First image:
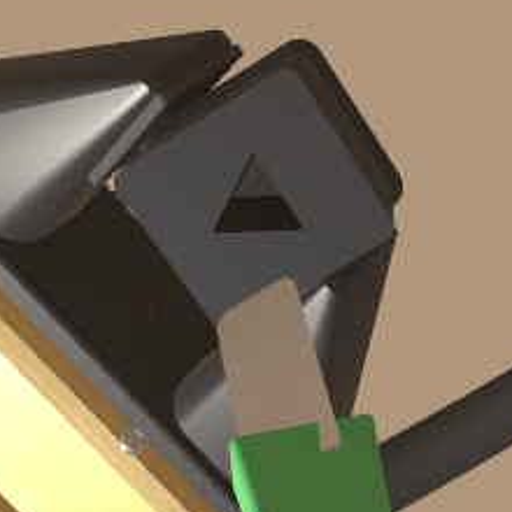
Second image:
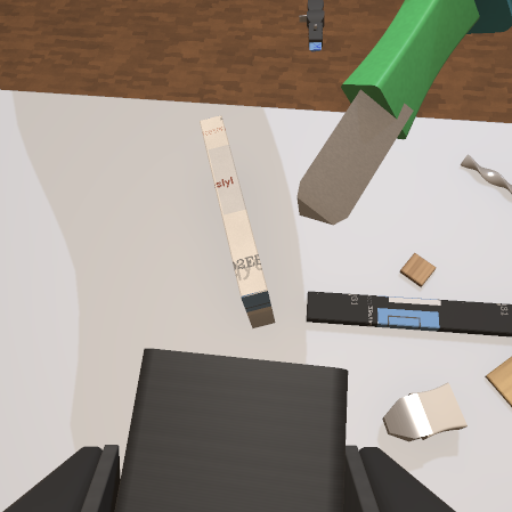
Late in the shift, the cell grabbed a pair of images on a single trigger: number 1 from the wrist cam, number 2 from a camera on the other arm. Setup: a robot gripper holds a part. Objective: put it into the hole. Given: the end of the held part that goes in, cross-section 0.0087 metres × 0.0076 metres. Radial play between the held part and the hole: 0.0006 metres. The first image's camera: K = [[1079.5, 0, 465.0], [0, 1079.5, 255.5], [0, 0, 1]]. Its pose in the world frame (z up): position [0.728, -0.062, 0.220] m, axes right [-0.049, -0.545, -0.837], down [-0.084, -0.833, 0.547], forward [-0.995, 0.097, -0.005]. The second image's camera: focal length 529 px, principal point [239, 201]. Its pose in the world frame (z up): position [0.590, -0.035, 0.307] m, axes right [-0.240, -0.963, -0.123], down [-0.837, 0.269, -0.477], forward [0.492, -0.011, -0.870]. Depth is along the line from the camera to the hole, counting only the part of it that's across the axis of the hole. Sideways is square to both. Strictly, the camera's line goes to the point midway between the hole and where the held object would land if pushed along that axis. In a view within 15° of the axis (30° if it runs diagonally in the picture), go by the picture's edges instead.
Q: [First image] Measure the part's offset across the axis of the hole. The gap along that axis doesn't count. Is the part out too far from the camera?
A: Yes
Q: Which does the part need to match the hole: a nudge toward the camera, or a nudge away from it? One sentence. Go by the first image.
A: It needs a nudge toward the camera.
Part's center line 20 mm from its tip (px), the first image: [305, 460]
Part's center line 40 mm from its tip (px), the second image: [434, 17]
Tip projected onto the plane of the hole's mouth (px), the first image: [284, 245]
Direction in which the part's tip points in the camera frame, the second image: [-0.55, 0.80, -0.26]
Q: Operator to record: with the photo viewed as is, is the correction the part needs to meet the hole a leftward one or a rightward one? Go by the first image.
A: Leftward
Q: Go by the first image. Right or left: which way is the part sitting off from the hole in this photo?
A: right
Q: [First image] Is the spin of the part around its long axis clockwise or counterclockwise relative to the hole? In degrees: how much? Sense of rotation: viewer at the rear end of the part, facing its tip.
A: Clockwise, 30.9 deg
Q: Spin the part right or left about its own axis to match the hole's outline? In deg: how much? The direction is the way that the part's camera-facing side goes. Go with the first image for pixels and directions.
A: Left, 30.9 deg
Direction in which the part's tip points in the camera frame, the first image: [-0.30, -0.61, 0.73]
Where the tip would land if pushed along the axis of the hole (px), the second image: [298, 375]
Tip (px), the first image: [266, 306]
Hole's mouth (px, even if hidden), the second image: [254, 370]
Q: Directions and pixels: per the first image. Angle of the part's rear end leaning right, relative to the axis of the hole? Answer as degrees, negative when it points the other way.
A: +21.2
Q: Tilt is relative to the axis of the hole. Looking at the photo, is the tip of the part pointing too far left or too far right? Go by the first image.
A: It's pointing too far left.
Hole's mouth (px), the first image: [256, 205]
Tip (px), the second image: [309, 212]
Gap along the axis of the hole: 23 mm
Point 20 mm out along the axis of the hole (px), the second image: [268, 226]
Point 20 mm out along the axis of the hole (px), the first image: [234, 251]
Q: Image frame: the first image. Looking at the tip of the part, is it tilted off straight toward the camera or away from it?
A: Toward
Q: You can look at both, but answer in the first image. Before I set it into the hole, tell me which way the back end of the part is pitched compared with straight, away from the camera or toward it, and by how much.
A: Away from the camera by 17.0°
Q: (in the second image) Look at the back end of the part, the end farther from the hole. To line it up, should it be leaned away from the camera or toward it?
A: Away
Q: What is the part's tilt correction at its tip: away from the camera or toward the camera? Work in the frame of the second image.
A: The tip needs 3.0° toward the camera.
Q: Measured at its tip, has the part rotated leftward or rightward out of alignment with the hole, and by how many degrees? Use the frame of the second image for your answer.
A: Leftward, 26.8°
